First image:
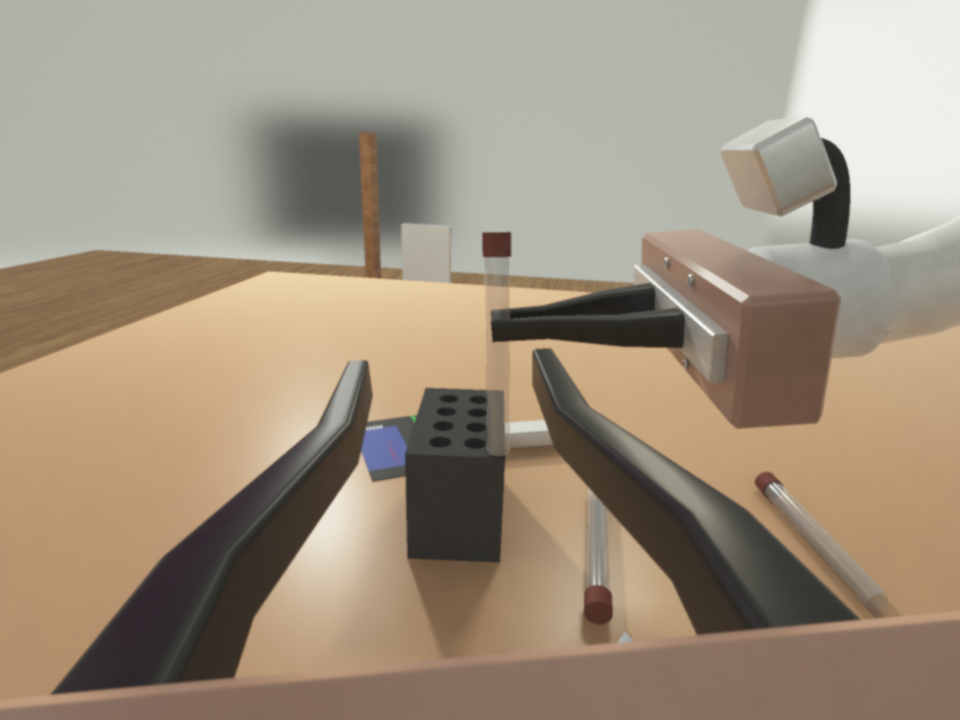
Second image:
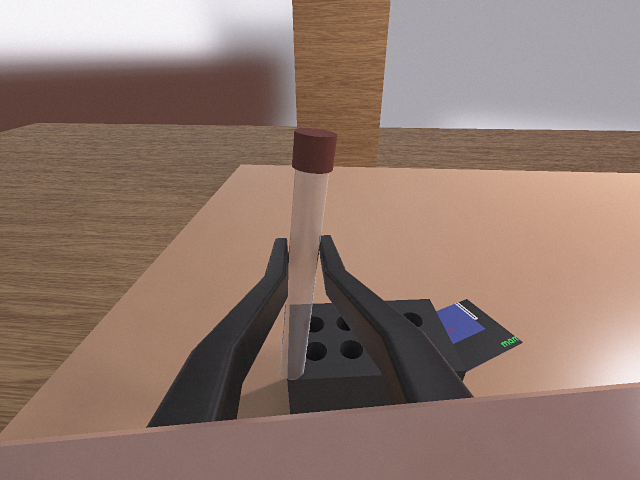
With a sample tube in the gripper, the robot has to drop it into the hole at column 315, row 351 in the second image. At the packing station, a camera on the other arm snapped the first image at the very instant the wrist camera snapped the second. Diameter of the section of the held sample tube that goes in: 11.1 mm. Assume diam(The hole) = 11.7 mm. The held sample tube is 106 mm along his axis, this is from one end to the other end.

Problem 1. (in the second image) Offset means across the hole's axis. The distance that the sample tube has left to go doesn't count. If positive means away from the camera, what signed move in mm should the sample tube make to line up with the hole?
+12 mm
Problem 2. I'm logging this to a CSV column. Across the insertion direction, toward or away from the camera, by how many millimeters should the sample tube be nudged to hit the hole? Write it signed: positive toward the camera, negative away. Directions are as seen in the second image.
-12
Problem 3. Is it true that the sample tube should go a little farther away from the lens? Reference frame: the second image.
Yes
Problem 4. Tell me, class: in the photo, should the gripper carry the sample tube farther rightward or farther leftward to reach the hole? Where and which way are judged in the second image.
It should carry it farther rightward.
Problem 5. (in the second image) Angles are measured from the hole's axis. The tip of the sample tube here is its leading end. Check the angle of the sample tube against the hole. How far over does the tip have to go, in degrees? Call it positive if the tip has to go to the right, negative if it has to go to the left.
+7°
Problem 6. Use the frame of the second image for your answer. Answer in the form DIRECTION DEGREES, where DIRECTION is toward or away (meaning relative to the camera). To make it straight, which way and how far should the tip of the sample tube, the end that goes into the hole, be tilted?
away 3
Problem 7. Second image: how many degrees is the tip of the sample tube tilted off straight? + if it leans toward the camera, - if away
+3°
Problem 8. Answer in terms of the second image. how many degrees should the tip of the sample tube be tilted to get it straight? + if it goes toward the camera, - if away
-3°
